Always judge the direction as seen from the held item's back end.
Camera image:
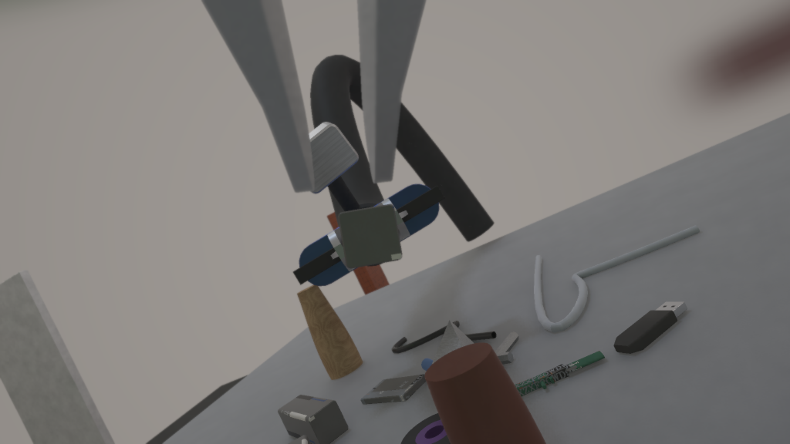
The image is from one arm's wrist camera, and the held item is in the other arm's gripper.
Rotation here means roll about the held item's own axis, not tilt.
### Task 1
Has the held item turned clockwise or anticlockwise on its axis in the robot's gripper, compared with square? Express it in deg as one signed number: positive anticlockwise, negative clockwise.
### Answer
21

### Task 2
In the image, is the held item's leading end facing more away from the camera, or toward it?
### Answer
toward
